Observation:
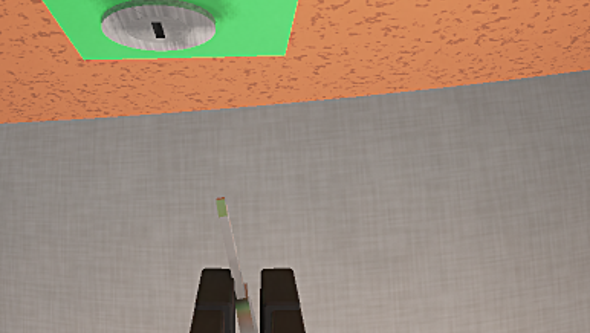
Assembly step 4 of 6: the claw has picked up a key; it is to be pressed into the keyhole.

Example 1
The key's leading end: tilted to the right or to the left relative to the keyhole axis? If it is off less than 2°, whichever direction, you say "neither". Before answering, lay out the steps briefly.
Leading end at (220, 198)
20 mm back along its center line: (239, 287)
If it were straight, that would be at (223, 294)
The difference has a component of 18.9 px to the right
At about 4.85 px/mm, that's 18.9 / 4.85 = 3.9 mm
Its back end leans asin(3.9 / 20) = 11° that way, so its leading end points to the left
Answer: Left

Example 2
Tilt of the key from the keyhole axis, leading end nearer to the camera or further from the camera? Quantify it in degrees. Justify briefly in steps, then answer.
If it were straight, the key would be seen about 84° from end-on
It's seen about 100° from end-on
Its back end leans 100 - 84 = 16° further from the camera, so its leading end points nearer to the camera
Answer: Nearer, 16°

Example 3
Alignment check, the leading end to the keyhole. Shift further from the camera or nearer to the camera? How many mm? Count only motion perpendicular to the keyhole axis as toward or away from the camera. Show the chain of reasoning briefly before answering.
Leading end at (220, 198), keyhole at (158, 30)
Gap along the axis ≈ 35.8 mm
Pushed straight in, it lands at (217, 37)
Its miss has a component of 7.2 px further from the camera
Scale that way ≈ 1.77 px/mm
Offset = 7.2 / 1.77 = 4.1 mm
Answer: Nearer, 4.1 mm
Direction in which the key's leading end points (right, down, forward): [-0.20, -0.98, 0.08]
